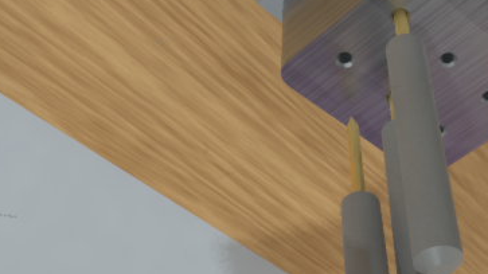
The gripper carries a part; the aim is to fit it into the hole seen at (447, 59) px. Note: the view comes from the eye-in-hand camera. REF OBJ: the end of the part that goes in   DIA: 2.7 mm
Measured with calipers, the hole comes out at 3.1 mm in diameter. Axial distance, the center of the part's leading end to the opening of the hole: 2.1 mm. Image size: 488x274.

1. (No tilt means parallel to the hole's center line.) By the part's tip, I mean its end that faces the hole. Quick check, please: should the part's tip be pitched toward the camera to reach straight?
Yes
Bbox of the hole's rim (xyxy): [441, 54, 454, 65]
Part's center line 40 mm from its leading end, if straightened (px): (361, 261)
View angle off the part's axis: 34°
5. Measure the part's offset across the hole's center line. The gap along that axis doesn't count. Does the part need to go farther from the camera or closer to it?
Closer to the camera, by 11.6 mm.
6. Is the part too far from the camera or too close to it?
Too far from the camera, by 11.6 mm.
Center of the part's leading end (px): (351, 117)
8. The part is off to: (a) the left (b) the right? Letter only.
a
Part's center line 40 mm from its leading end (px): (363, 237)
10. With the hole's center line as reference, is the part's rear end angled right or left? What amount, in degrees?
Right, 2°
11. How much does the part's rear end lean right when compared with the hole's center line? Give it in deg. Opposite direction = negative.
+2
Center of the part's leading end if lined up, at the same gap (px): (449, 66)
